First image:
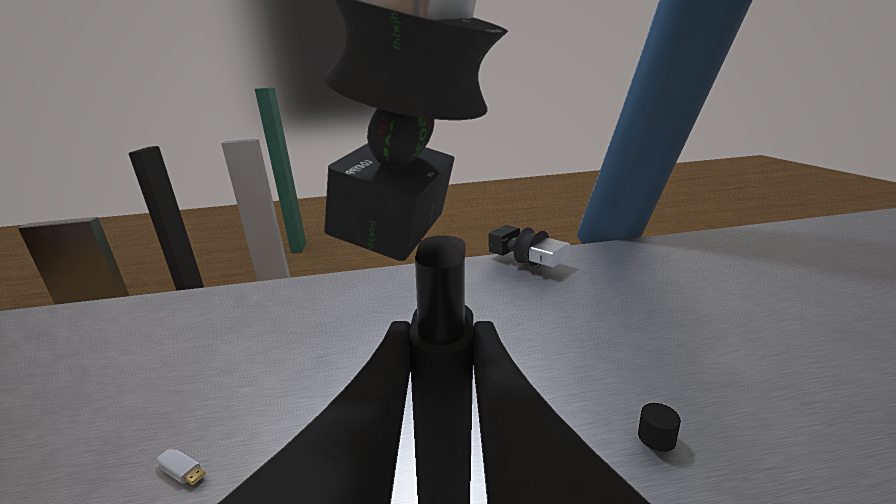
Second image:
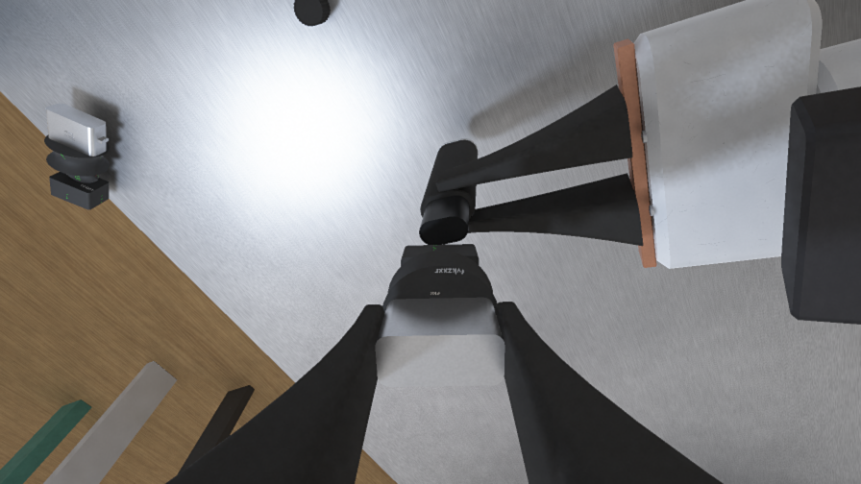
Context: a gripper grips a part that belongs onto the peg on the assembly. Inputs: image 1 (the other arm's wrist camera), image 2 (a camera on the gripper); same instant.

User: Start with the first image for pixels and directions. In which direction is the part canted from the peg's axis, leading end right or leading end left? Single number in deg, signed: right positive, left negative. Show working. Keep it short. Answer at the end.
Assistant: Leading end at (388,221)
50 mm back along its center line: (417,33)
If it were straight, that would be at (375,28)
The difference has a component of 42.7 px right
At about 4.26 px/mm, that's 42.7 / 4.26 = 10.0 mm
Its tail end leans asin(10.0 / 50) = 12° that way, so its leading end points left
Final answer: -12
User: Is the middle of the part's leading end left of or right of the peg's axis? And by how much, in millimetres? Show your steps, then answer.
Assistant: Leading end at (388,221), peg at (441,250)
Gap along the axis ≈ 6.7 mm
Pushed straight on, it lands at (389,242)
Its miss has a component of 50.7 px left
Scale that way ≈ 3.44 px/mm
Offset = 50.7 / 3.44 = 14.7 mm
Final answer: Left, 14.7 mm
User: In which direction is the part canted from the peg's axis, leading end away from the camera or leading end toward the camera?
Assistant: Away
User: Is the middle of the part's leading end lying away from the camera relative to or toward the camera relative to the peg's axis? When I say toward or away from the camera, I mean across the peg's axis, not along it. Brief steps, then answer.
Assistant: The first image: leading end at (388,221), peg at (441,250)
The second image: leading end at (440,268), peg at (443,231)
Let g be the gap along the axis, d the offset away from the first image's camera, and s the offset to the right in the first image
s ≈ -14.7 mm
In the first image it looks 8.6 mm out along the axis: 0.92 g + 0.39 d + 0.03 s = 8.6
In the second image it looks 1.8 mm across the axis (right is positive): -0.84 d - 0.54 s = 1.8
Solving: g = 6.7 mm, d = 7.3 mm
Final answer: Away
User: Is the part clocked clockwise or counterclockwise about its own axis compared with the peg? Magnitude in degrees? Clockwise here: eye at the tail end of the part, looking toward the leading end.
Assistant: Clockwise, 14 degrees
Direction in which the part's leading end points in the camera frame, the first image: [-0.21, 0.82, 0.54]
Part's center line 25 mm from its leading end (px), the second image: (440,287)
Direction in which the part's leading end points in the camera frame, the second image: [0.02, -0.26, 0.96]
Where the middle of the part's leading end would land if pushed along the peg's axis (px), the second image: (441,260)
